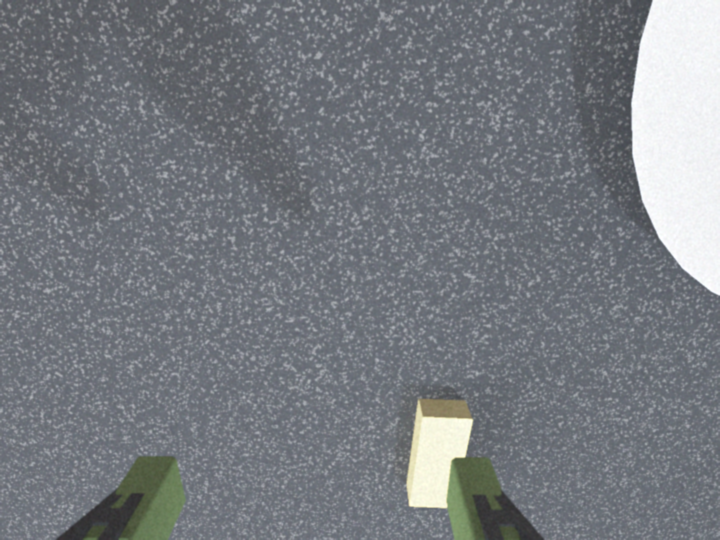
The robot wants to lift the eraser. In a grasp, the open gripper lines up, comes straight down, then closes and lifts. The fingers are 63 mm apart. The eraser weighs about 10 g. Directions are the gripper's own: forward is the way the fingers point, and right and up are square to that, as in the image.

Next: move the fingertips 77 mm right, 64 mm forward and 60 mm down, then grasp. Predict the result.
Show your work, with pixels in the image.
Open fingertips: (436, 451) and (574, 451)
Their height above the table: 6 mm
Way in: a finger hits the eraser at (436, 448).
Answer: A finger hits the eraser on the way in.
